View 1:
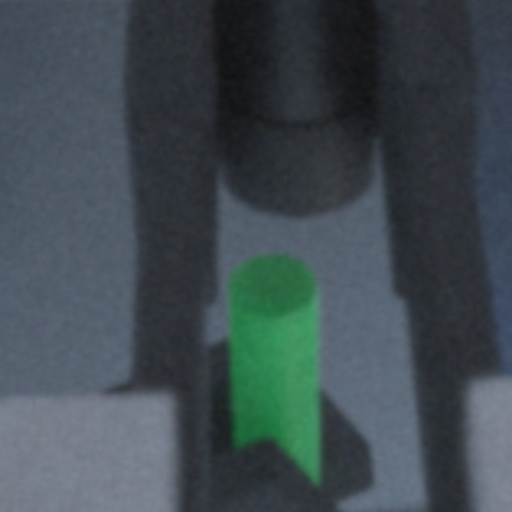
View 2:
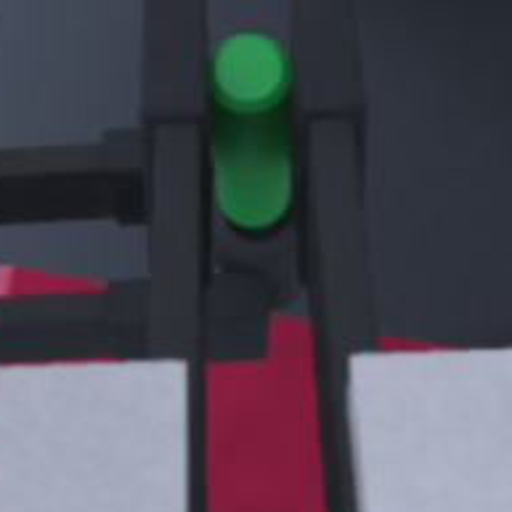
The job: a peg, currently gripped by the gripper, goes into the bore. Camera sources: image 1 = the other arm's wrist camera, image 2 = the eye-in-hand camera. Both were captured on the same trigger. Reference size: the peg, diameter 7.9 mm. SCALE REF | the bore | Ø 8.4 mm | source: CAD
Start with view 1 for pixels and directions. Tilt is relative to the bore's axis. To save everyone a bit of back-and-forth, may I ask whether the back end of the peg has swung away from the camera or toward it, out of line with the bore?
Away
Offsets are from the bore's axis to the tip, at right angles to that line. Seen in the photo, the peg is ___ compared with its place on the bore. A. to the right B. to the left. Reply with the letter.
B
